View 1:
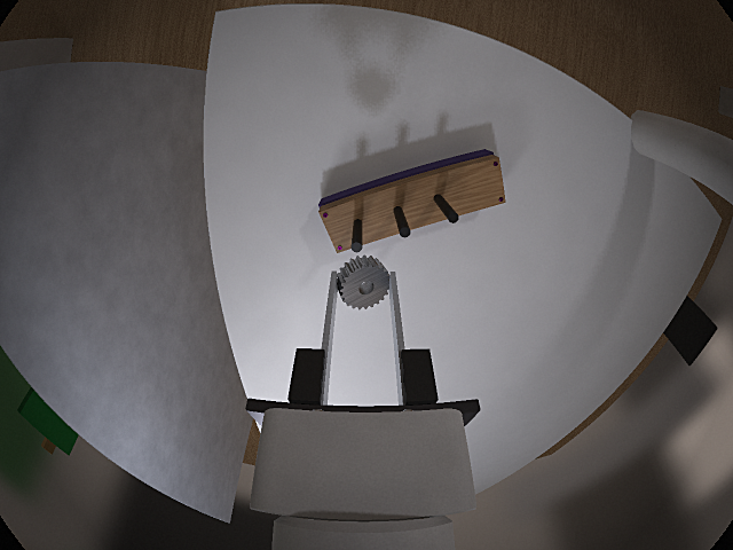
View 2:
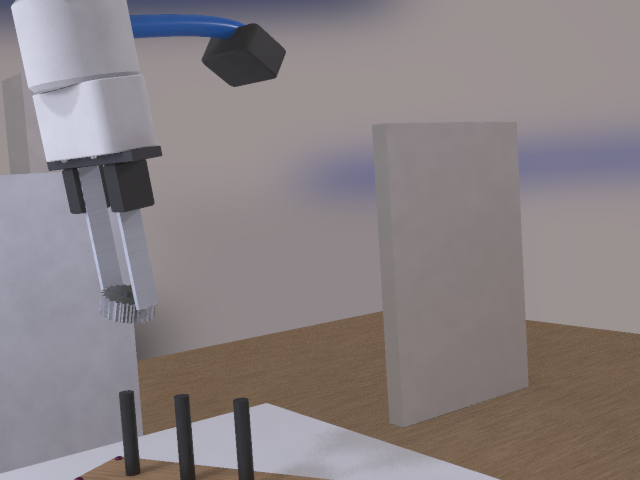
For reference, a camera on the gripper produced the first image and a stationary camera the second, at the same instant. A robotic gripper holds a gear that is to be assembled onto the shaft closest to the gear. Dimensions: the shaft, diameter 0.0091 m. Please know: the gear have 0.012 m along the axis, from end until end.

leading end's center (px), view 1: (360, 277)
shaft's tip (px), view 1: (356, 247)
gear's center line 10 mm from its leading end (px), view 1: (365, 286)
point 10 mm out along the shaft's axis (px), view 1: (356, 253)
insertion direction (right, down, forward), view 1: [-0.01, -0.53, 0.85]
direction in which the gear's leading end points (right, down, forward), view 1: [-0.31, -0.50, 0.81]
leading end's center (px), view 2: (127, 312)
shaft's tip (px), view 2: (126, 392)
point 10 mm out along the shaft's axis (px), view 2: (124, 376)
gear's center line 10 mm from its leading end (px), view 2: (129, 297)
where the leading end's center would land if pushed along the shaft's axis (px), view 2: (134, 391)
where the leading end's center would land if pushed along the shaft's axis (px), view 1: (361, 243)

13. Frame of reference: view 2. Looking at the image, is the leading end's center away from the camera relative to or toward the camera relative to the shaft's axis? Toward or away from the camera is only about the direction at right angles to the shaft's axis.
toward

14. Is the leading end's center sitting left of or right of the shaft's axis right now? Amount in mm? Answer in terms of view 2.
right, 4.7 mm

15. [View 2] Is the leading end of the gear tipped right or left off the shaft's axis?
left

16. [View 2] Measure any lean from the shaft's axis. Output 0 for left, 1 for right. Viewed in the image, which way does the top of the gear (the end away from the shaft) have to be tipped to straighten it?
0

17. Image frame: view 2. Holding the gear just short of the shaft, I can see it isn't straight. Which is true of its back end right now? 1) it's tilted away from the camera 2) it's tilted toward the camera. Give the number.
2

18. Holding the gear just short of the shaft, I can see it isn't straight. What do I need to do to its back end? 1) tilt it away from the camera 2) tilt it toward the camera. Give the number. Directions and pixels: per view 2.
1

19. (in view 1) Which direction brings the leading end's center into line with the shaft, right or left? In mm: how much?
left, 3.6 mm

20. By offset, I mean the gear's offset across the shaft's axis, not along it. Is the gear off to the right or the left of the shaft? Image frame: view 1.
It's off to the right.

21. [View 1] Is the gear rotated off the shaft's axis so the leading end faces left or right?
left

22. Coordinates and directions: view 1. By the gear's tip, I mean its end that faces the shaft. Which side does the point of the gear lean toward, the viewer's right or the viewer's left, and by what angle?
The viewer's left, 17°
